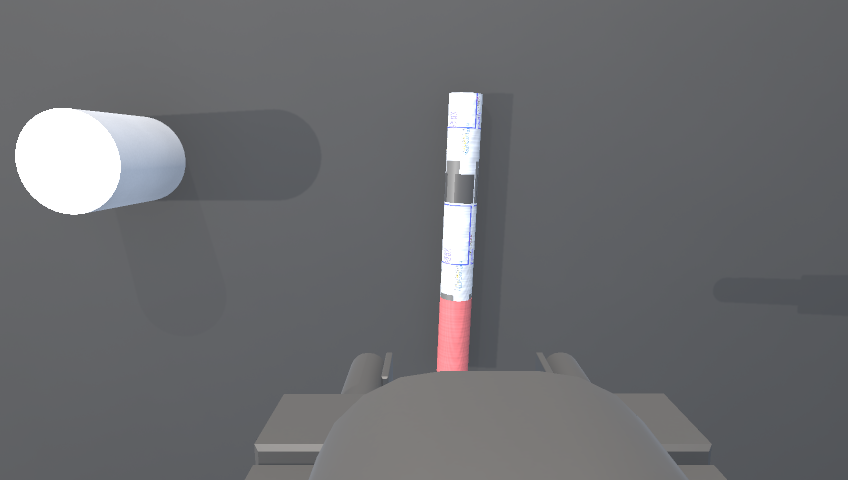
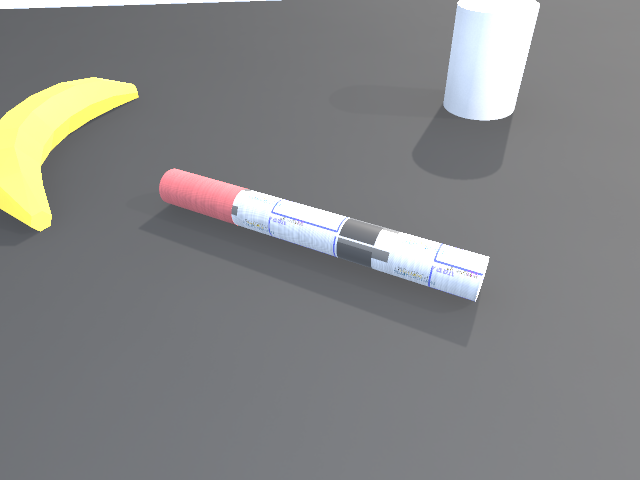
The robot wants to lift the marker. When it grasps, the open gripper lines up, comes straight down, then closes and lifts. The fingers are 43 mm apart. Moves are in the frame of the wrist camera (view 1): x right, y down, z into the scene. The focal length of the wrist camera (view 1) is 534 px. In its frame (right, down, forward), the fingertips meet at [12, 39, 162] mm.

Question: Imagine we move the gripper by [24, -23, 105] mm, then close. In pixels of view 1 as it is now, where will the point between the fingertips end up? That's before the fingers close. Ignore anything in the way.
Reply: [496, 271]

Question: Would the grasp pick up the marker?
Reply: No

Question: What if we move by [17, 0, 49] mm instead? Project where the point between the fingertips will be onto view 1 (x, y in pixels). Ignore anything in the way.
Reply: [498, 339]
